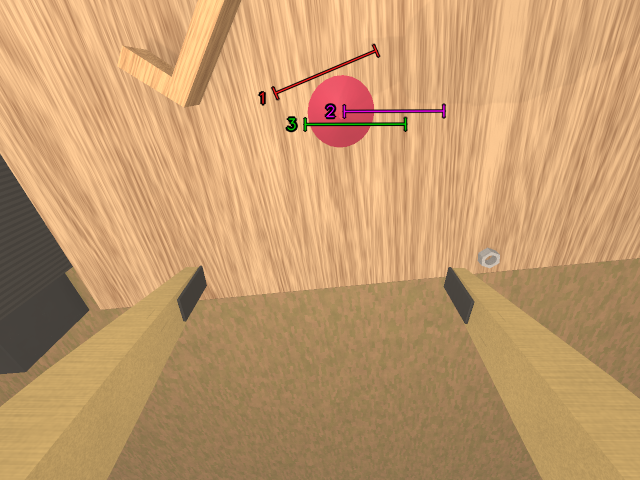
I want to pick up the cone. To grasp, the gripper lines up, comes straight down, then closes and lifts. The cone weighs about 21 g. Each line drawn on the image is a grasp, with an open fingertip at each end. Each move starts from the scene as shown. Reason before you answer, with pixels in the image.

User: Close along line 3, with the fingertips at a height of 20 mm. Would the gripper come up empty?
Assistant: Open fingertips: (305, 124) and (405, 124)
Way in: clear.
The fingers overlap it by 2 mm from their tips.
They meet a corner or a slope.
That's too steep for friction to hold.
Answer: Yes.

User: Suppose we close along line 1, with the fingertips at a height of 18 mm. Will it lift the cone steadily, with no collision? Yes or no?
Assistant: Open fingertips: (275, 93) and (376, 50)
Way in: clear.
Between the pads: nothing. They close 23 mm to the side of it.
Answer: No
